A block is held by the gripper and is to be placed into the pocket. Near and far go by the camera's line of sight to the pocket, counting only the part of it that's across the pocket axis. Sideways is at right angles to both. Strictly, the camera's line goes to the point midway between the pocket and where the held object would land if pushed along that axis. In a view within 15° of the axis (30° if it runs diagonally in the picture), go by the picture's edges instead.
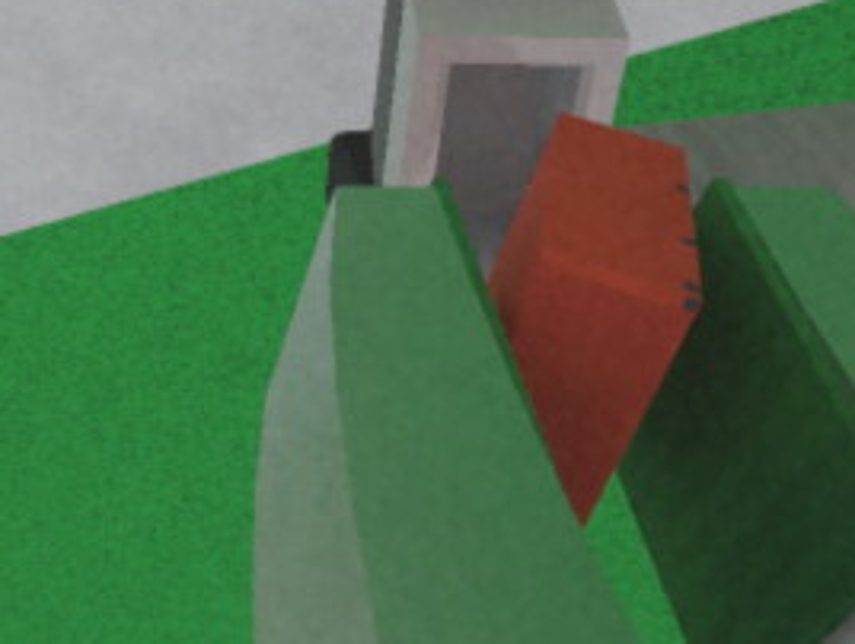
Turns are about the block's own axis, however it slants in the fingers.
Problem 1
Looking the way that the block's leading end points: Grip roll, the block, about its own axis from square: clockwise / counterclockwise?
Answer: Clockwise
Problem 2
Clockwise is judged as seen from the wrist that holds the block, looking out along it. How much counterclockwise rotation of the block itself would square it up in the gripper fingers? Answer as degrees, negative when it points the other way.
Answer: 11
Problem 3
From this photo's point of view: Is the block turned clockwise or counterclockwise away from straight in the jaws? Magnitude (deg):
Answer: 11 degrees clockwise
